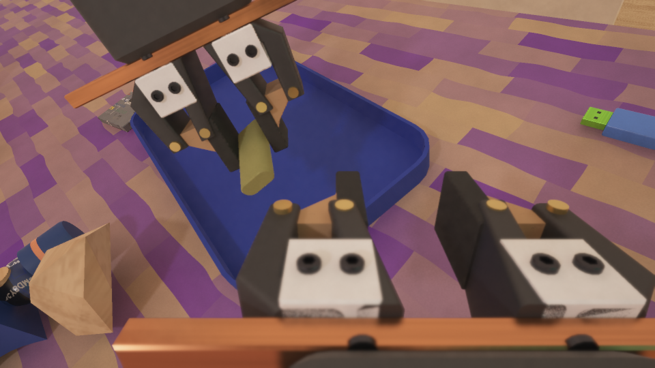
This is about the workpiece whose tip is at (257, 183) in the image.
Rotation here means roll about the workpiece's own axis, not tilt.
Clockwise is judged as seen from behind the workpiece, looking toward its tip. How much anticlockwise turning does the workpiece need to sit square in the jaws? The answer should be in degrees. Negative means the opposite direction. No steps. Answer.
19.7

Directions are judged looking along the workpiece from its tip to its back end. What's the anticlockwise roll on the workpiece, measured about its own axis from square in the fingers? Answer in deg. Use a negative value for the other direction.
19.7

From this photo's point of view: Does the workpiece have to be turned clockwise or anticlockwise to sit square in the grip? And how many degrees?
19.7° clockwise

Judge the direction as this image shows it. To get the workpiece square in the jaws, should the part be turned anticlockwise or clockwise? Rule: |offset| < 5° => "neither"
Clockwise
